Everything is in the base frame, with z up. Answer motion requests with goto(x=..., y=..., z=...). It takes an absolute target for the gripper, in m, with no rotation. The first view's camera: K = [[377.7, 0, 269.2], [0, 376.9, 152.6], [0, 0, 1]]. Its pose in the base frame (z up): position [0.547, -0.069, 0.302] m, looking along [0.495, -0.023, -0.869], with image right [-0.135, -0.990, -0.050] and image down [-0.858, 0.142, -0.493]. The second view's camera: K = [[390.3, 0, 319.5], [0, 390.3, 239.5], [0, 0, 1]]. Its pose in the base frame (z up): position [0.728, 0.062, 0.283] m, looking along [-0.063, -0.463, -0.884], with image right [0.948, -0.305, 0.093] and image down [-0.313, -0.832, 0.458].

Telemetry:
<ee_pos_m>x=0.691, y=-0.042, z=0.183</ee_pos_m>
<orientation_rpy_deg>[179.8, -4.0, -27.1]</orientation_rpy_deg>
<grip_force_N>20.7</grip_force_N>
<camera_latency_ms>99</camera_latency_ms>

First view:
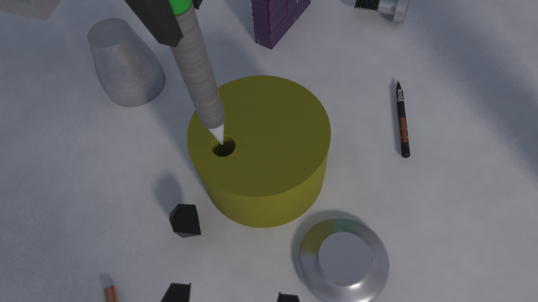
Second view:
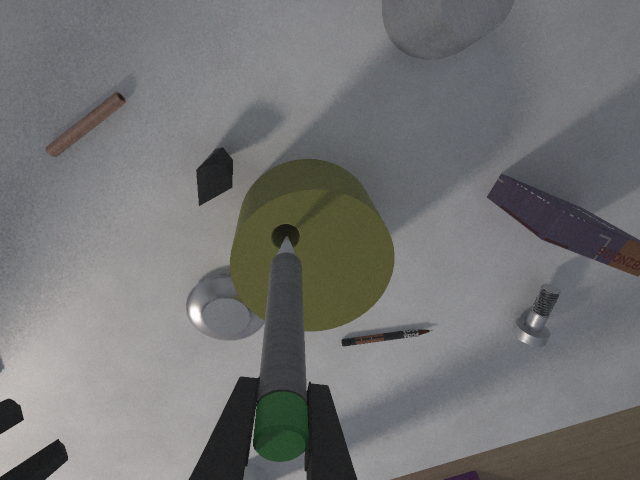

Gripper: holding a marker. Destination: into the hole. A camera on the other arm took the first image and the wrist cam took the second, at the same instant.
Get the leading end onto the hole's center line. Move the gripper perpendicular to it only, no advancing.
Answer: goto(x=0.690, y=-0.043, z=0.183)
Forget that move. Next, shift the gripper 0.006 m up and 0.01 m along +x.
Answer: goto(x=0.701, y=-0.042, z=0.189)
